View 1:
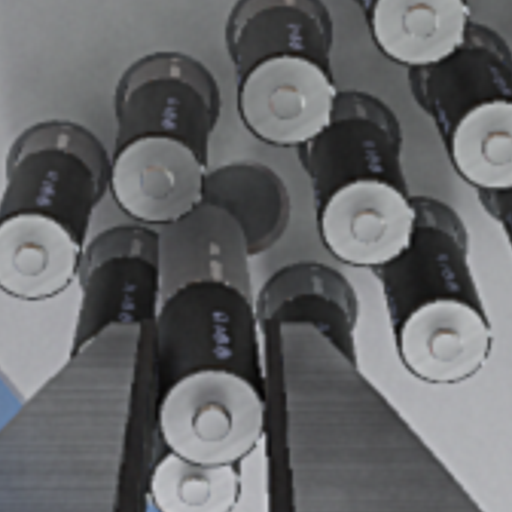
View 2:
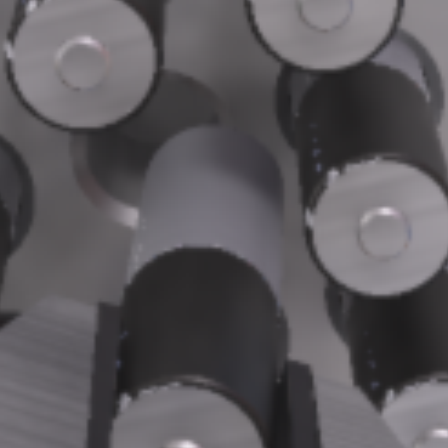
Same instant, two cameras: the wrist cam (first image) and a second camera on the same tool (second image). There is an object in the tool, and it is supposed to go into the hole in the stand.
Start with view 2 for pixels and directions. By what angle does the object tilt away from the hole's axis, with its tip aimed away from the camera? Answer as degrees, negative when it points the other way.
0
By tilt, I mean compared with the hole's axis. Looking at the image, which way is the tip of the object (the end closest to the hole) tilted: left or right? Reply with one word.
right
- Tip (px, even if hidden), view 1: [201, 243]
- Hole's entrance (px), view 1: [238, 208]
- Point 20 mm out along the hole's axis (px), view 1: [239, 272]
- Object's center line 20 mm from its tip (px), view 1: [205, 312]
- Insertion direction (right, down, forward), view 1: [0.00, -0.23, 0.97]
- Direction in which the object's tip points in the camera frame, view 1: [-0.04, -0.22, 0.98]
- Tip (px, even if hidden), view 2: [214, 190]
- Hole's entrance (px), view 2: [154, 149]
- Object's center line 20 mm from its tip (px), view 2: [202, 297]
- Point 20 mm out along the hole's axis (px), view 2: [148, 246]
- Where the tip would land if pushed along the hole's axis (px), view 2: [214, 152]
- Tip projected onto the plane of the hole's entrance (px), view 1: [202, 217]
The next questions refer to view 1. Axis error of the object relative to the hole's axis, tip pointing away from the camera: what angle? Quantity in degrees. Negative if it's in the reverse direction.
1
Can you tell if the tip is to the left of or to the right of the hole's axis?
Left
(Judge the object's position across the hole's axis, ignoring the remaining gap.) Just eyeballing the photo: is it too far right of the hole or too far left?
It's too far left.
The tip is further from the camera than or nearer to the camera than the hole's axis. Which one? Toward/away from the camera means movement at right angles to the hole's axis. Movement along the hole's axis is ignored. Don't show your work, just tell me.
Further
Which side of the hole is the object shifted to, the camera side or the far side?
The far side, 1.4 mm.
